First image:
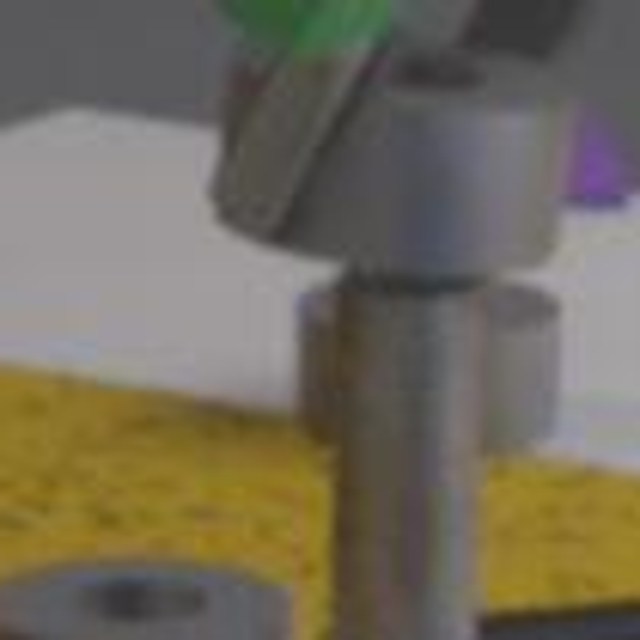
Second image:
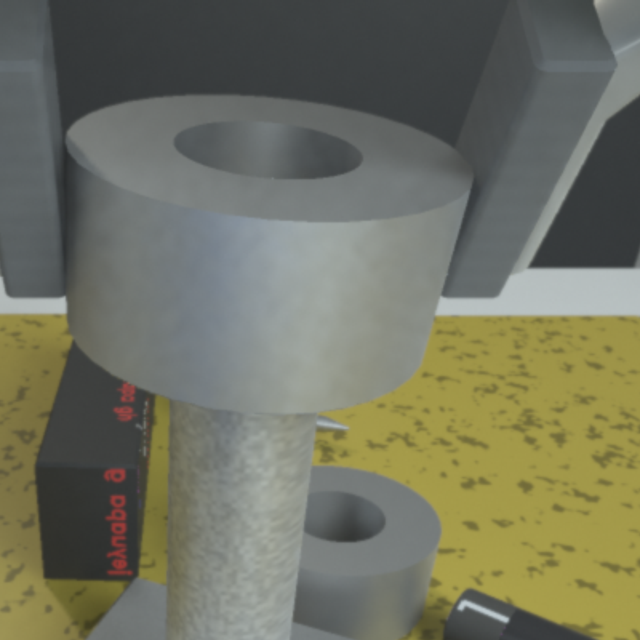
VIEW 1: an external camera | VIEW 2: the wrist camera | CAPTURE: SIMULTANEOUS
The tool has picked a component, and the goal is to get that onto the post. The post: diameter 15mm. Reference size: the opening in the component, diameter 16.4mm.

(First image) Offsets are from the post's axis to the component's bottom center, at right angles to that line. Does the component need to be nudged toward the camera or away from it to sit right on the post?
Toward it

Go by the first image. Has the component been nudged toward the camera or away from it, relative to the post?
Away from it

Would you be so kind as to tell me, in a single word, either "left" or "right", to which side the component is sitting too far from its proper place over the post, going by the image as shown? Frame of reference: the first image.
left

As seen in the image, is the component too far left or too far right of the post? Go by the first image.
Too far left

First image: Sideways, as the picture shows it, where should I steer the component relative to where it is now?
Further right

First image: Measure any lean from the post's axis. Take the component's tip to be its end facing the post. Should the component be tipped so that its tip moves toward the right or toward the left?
Its tip should move toward the right.
